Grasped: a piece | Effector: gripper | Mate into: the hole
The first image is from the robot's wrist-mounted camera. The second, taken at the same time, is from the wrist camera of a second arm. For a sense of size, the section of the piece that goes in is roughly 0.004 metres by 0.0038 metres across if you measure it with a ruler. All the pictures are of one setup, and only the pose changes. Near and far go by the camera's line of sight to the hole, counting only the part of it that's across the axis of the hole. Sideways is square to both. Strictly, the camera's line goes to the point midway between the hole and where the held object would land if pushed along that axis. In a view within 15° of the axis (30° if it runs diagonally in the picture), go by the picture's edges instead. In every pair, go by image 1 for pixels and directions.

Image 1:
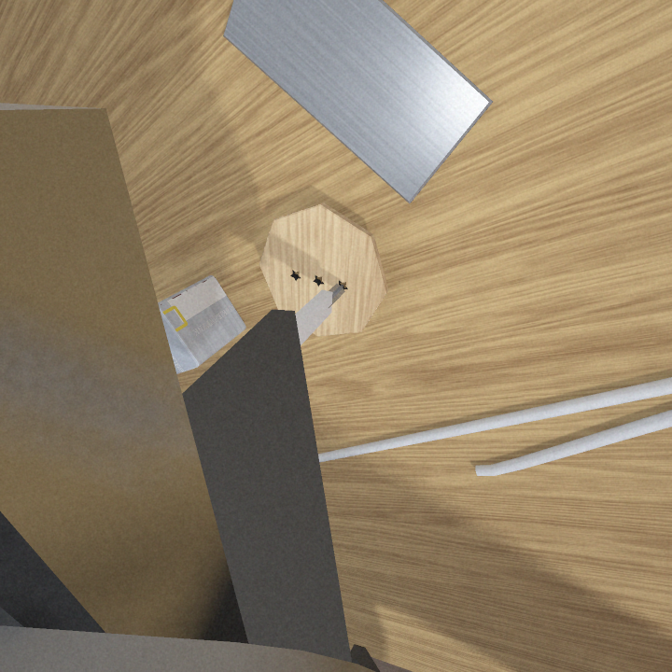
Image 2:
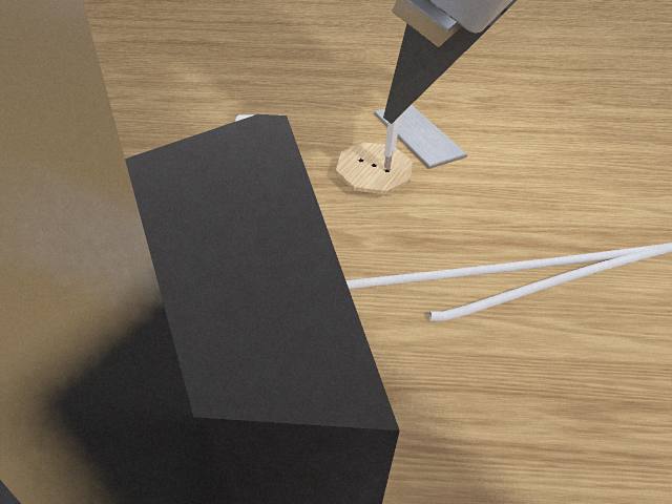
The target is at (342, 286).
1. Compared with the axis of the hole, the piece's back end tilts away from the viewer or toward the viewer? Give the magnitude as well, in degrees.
0°

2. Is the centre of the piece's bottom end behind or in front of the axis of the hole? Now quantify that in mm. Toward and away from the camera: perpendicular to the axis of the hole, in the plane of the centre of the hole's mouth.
0 mm
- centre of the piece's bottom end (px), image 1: (340, 288)
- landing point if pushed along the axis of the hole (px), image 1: (342, 286)

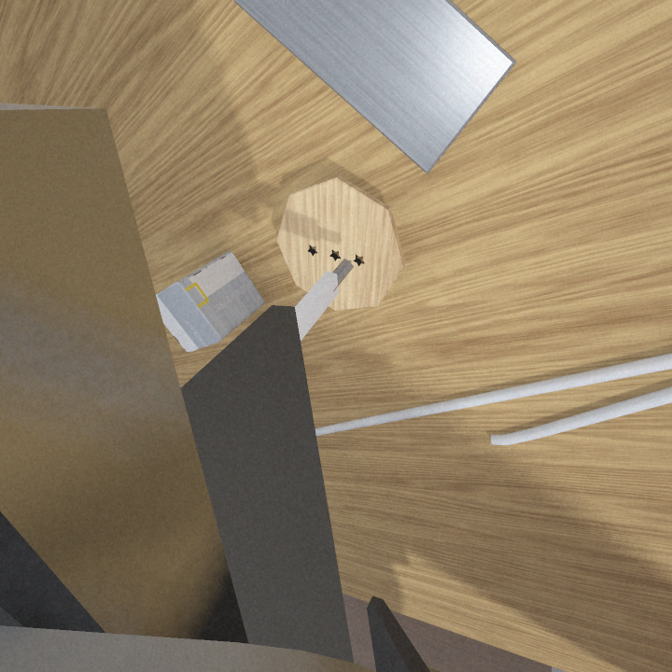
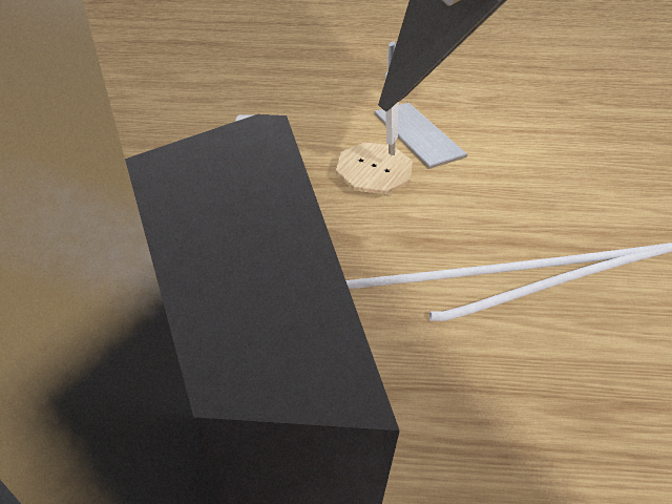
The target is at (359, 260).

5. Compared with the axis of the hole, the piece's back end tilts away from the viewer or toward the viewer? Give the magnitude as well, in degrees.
away, 10°

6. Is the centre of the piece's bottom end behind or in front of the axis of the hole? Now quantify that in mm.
in front, 3 mm
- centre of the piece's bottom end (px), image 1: (348, 263)
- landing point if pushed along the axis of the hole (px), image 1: (360, 251)

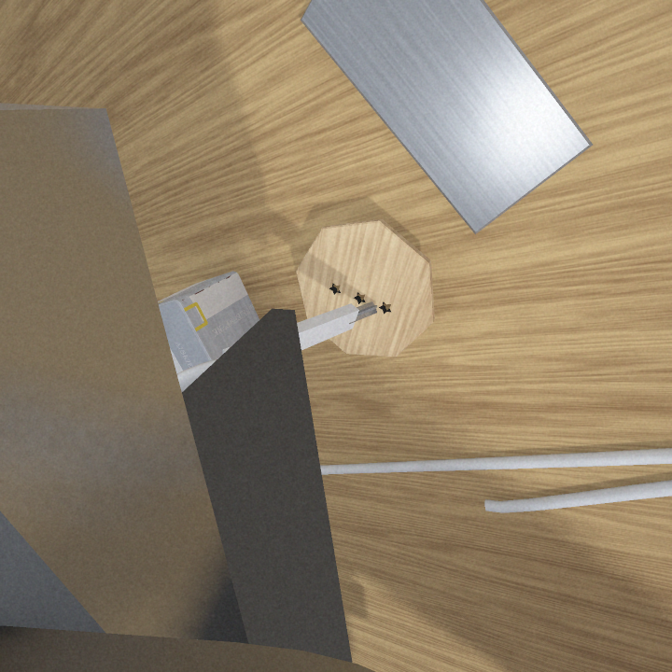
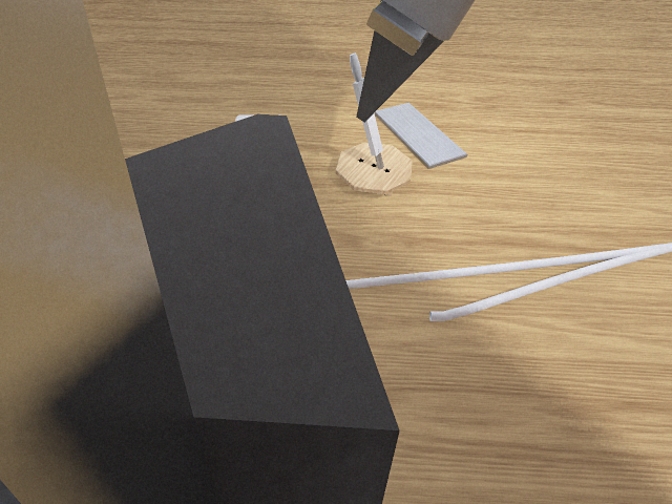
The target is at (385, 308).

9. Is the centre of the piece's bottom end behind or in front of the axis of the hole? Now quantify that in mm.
behind, 2 mm
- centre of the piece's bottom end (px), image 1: (373, 307)
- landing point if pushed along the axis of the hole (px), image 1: (374, 306)

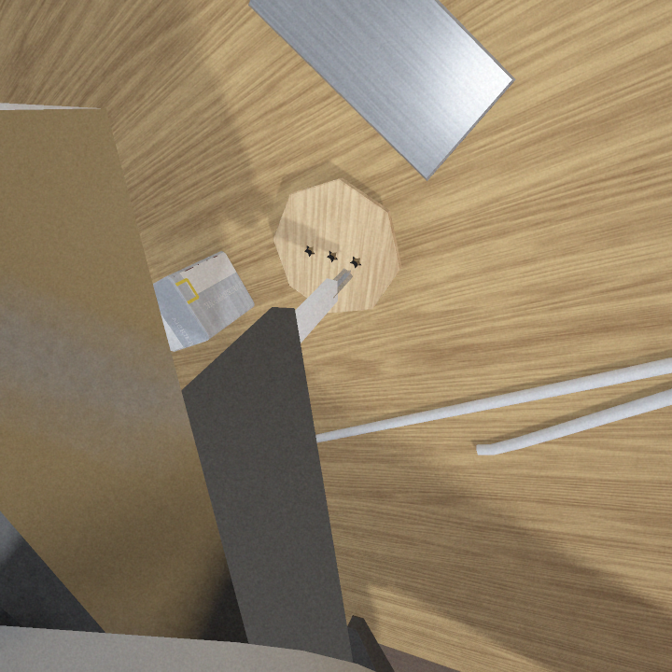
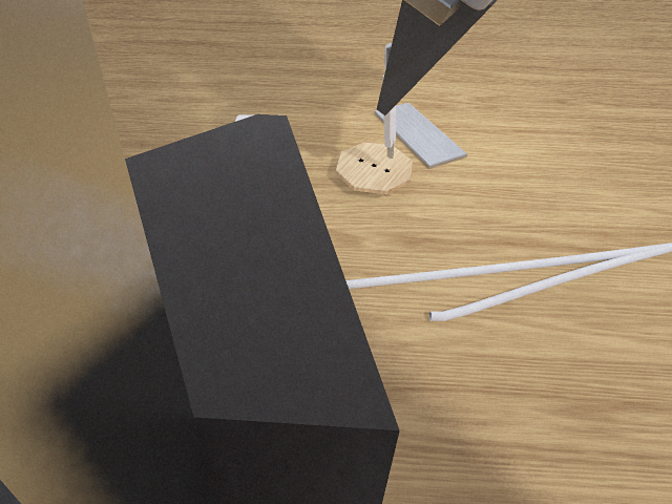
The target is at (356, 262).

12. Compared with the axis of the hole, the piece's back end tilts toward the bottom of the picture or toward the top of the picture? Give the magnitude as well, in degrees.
down, 9°

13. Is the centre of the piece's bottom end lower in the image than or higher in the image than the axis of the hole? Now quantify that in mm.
0 mm
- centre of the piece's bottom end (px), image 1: (347, 273)
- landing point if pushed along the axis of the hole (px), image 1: (358, 262)
